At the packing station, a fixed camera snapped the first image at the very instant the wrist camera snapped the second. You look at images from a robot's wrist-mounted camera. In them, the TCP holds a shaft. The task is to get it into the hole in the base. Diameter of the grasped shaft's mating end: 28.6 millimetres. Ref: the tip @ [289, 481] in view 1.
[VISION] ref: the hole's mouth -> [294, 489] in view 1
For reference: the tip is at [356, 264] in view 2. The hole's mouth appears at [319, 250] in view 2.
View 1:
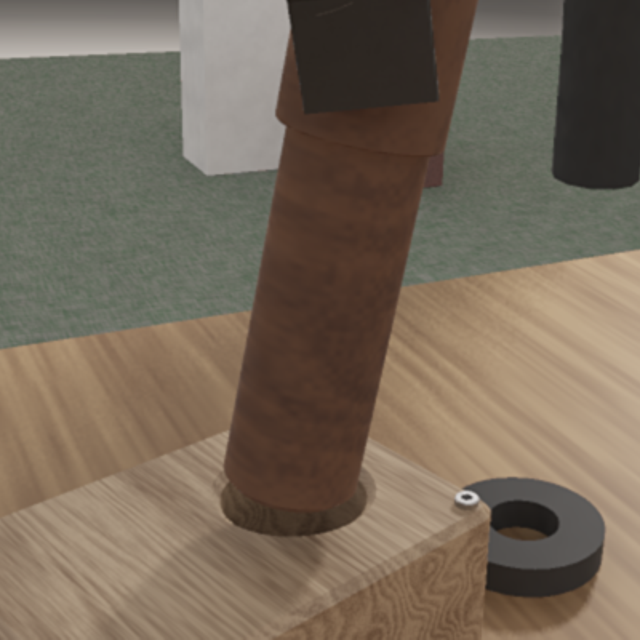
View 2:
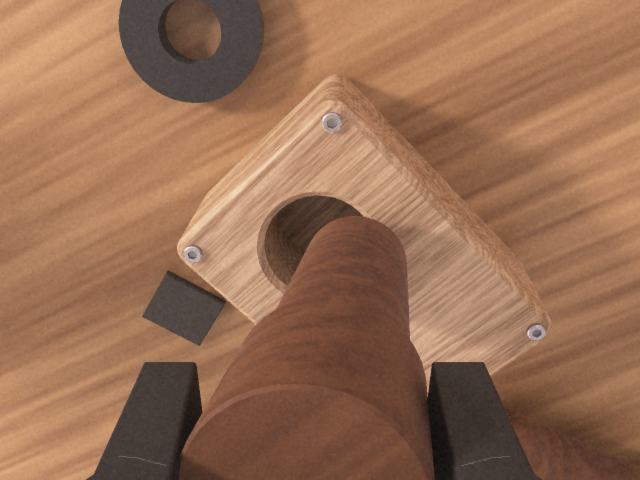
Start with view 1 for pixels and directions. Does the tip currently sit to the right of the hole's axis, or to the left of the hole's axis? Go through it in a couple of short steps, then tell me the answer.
Tip at [289, 481], hole at [294, 489]
Gap along the axis ≈ 8.7 mm
Pushed straight in, it lands at [289, 516]
Its miss has a component of 4.8 px left
Scale that way ≈ 4.59 px/mm
Offset = 4.8 / 4.59 = 1.0 mm
Final answer: Left
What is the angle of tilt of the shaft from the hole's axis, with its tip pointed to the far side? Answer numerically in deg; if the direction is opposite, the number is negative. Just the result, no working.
-3
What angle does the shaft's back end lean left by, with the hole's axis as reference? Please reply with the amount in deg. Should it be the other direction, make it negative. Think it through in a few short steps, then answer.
Tip at [289, 481]
50 mm back along its center line: [334, 260]
If it were straight, that would be at [290, 261]
The difference has a component of 43.8 px right
At about 5.05 px/mm, that's 43.8 / 5.05 = 8.7 mm
Its back end leans asin(8.7 / 50) = 10° that way, so its tip points left
Final answer: -10
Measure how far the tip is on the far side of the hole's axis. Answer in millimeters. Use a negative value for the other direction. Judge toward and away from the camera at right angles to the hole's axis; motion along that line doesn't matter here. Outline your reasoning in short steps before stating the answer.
View 1: tip at [289, 481], hole at [294, 489]
View 2: tip at [356, 264], hole at [319, 250]
Let g be the gap along the axis, d the offset away from view 1's camera, and s the offset to the right in view 1
s ≈ -1.0 mm
In view 1 it looks 1.7 mm out along the axis: 0.85 g + 0.53 d = 1.7
In view 2 it looks 10.8 mm across the axis (right is positive): -0.98 d - 0.2 s = 10.8
Solving: g = 8.7 mm, d = -10.8 mm
Final answer: -10.8
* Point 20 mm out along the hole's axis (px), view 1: [294, 409]
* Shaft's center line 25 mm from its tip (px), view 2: [349, 292]
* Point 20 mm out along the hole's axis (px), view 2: [315, 281]
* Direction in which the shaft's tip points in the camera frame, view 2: [0.12, -0.24, 0.96]
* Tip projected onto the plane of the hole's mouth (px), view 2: [356, 251]
